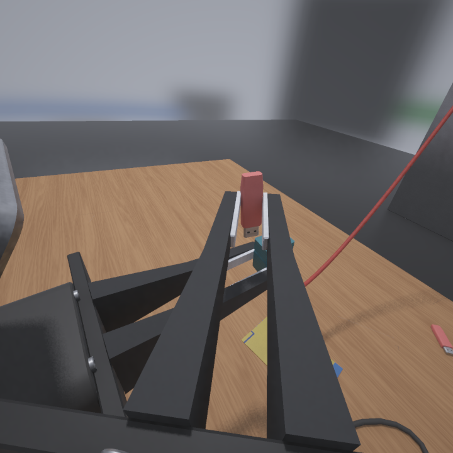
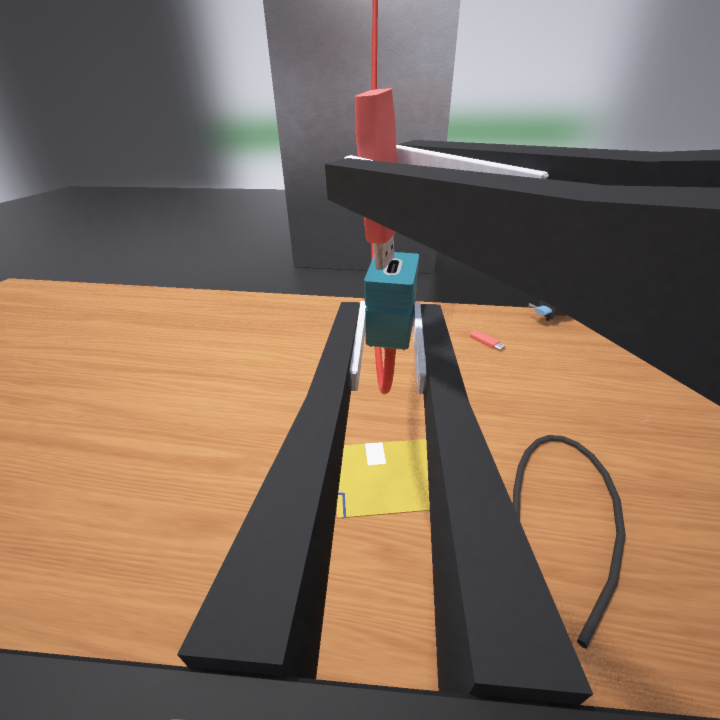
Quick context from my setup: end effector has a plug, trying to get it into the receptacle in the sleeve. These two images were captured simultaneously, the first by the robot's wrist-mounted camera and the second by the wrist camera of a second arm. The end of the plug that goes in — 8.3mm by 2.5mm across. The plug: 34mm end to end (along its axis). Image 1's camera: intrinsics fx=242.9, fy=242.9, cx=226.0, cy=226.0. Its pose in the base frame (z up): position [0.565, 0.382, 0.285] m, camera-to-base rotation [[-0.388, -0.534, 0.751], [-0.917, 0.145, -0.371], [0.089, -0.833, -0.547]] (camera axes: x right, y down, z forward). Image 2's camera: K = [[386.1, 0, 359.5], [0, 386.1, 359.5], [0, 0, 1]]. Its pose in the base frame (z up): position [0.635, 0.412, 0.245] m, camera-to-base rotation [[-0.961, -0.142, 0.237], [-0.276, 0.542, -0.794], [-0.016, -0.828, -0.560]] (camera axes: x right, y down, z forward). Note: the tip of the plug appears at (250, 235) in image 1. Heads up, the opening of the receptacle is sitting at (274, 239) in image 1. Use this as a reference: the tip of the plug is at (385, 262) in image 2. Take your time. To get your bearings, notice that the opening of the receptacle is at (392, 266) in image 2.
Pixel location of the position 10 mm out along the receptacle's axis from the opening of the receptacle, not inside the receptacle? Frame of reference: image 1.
(276, 226)
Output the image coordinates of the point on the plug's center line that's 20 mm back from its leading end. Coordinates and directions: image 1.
(251, 202)
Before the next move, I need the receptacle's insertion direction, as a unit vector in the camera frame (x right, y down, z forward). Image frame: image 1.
[0.00, 0.80, 0.60]
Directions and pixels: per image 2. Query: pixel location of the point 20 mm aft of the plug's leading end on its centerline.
(379, 174)
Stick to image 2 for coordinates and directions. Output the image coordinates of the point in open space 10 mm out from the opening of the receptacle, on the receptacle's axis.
(393, 233)
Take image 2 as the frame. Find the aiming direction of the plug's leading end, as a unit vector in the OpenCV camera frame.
[0.10, 0.77, 0.63]
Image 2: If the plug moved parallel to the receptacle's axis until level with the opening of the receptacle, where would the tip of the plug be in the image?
(384, 296)
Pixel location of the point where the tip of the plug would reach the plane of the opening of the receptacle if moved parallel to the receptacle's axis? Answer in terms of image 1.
(249, 248)
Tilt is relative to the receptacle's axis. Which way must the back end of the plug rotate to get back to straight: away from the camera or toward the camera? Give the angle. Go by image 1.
Toward the camera, 3°
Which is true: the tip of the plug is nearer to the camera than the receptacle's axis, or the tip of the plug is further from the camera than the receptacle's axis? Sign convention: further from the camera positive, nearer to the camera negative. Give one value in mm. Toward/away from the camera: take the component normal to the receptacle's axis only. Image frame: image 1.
-10
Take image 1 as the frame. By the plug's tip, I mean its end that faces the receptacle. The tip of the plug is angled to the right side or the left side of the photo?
It is angled to the right side.
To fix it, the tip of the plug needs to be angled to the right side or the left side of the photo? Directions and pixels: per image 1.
It needs to be angled to the left side.
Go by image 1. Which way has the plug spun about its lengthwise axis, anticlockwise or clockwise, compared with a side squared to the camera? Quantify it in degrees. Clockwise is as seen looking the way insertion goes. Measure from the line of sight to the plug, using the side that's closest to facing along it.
20° anticlockwise
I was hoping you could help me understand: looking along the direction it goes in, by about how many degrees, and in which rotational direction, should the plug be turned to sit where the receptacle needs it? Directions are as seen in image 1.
12° counterclockwise
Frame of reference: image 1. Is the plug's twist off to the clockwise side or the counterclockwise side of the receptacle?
clockwise
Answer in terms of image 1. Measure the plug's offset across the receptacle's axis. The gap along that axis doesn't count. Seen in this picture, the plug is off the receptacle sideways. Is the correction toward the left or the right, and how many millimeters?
Toward the right, 13 mm
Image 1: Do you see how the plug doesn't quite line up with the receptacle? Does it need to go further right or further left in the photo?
It needs to go further right.
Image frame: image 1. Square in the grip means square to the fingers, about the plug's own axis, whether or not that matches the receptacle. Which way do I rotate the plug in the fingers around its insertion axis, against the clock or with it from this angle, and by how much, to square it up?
With the clock, 21°
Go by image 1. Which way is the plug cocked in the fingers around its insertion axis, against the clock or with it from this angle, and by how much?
Against the clock, 21°
